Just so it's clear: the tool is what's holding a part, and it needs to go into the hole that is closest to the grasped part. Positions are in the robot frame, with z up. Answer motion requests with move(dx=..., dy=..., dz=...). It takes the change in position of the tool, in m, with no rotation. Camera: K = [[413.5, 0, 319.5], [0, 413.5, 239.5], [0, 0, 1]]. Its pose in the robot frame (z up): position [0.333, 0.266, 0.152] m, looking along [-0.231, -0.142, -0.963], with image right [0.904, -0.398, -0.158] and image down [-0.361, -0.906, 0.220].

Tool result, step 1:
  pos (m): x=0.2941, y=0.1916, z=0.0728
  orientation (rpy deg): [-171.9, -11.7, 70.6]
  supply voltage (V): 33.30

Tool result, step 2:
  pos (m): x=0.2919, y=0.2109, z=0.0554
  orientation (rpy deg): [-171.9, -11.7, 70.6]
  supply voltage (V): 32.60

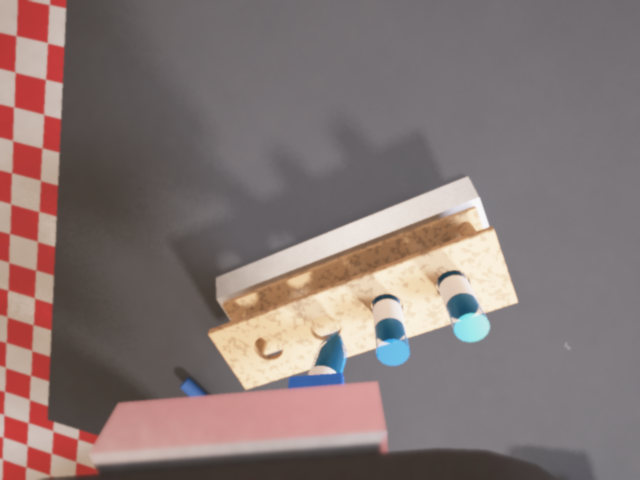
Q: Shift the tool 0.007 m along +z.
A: move(dx=0.0000, dy=0.0000, dz=0.0070)
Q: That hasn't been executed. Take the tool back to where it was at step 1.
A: move(dx=0.0022, dy=-0.0193, dz=0.0174)
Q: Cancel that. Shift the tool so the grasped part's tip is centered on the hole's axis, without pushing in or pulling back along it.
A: move(dx=-0.0041, dy=0.0016, dz=0.0003)
